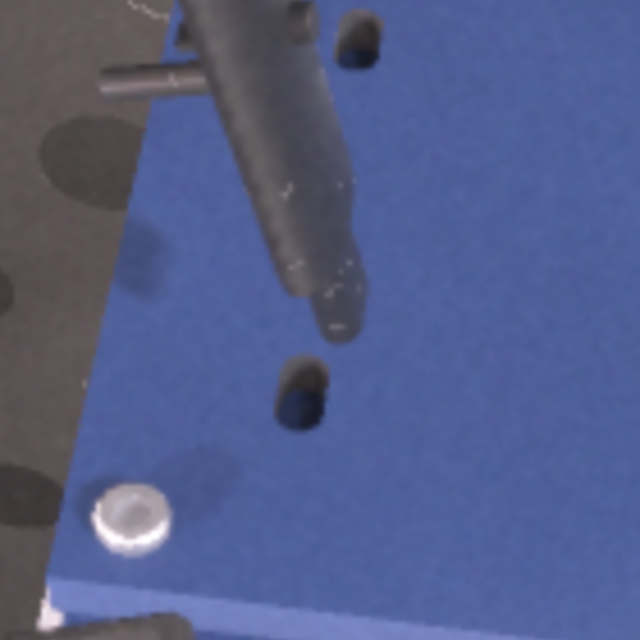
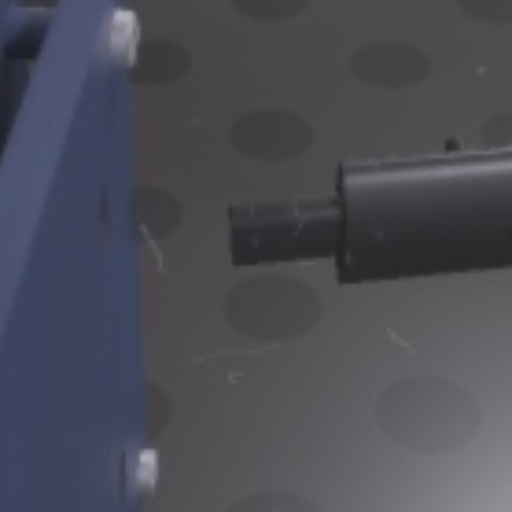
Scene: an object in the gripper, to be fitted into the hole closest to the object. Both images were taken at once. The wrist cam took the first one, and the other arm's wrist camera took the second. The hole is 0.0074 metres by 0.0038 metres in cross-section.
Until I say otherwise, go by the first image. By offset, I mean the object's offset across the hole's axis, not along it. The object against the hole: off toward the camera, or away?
toward the camera
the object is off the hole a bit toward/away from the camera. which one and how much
toward, 1.9 mm
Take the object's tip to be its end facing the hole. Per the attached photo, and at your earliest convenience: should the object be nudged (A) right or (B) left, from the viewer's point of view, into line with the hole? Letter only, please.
B
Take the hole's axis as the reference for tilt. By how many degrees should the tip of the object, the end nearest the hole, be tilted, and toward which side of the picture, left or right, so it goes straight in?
14° to the left
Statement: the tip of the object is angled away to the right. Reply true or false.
true
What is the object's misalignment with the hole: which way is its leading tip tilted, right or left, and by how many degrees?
Right, 14 degrees
